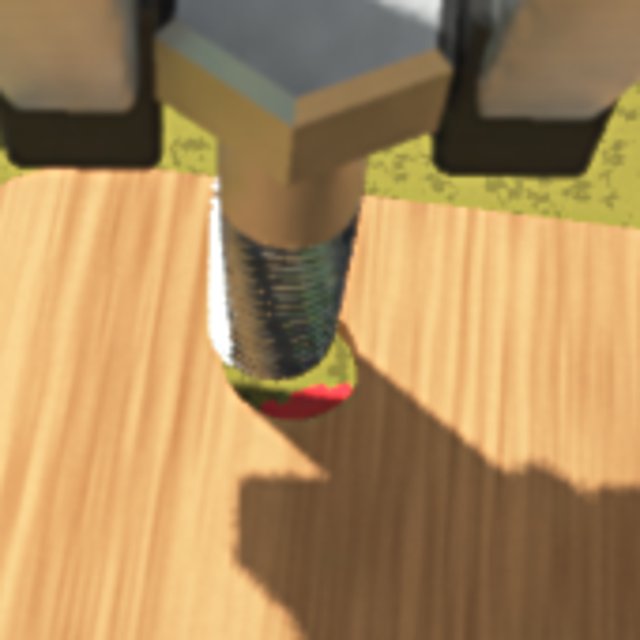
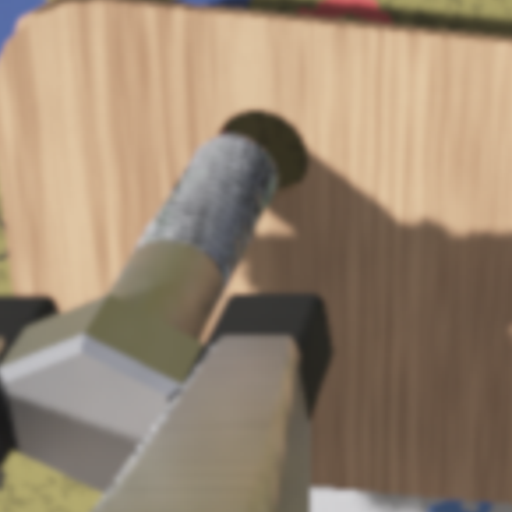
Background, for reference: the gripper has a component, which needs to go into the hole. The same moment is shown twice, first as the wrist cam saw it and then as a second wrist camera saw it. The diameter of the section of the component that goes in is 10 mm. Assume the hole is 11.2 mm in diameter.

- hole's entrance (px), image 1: [290, 357]
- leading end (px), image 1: [274, 324]
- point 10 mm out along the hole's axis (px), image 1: [299, 295]
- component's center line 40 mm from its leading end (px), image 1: [303, 53]
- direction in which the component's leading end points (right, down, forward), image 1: [0.01, 0.45, 0.89]
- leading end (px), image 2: [236, 171]
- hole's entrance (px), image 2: [262, 154]
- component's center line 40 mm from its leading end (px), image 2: [123, 370]
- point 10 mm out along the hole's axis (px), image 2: [240, 184]
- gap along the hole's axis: 6 mm
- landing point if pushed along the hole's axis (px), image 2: [248, 155]
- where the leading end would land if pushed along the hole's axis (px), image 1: [269, 358]

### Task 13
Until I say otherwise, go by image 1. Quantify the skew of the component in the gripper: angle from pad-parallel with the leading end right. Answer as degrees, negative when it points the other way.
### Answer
0

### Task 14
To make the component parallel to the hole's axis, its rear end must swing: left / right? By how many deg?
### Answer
0°

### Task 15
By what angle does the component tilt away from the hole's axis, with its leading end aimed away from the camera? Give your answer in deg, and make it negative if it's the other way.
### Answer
+6

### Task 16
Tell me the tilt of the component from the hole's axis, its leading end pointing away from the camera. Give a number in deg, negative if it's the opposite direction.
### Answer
+6

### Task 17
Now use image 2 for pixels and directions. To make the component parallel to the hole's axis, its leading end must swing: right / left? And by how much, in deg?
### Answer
left, 1°

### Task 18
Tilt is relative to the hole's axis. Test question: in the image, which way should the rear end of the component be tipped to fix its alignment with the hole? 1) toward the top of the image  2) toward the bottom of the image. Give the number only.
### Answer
1
